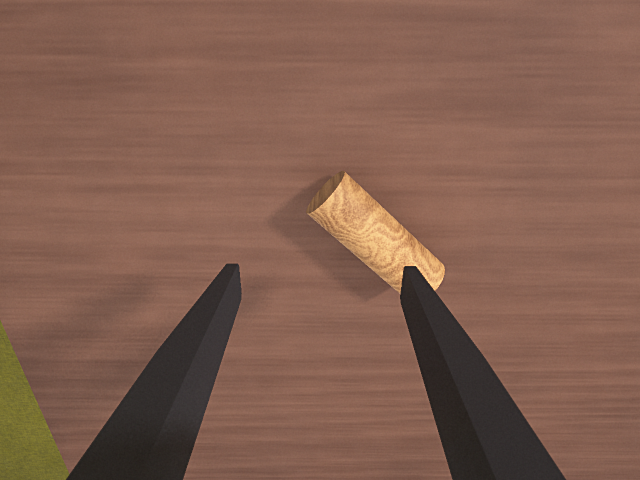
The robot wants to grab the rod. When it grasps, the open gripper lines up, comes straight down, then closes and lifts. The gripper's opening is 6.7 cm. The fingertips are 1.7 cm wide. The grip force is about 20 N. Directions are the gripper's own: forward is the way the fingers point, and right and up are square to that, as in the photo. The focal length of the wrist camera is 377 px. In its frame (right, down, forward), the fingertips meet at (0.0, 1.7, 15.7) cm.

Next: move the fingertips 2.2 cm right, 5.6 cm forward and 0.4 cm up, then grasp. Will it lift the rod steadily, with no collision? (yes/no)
yes

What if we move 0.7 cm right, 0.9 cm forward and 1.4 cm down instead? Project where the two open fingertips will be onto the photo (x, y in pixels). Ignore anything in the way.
(261, 297) and (409, 299)

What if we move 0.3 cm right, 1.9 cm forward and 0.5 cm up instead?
(254, 249) and (401, 251)

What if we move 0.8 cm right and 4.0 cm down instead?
(264, 354) and (409, 356)

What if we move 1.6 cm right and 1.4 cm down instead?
(279, 307) and (434, 309)
